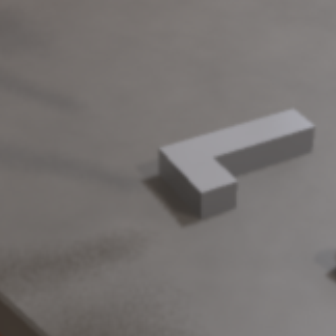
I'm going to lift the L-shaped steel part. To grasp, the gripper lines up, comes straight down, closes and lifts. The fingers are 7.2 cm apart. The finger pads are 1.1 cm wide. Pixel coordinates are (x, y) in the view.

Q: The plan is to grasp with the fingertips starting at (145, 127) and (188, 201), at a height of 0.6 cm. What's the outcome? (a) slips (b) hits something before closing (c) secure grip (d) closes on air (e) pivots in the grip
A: b
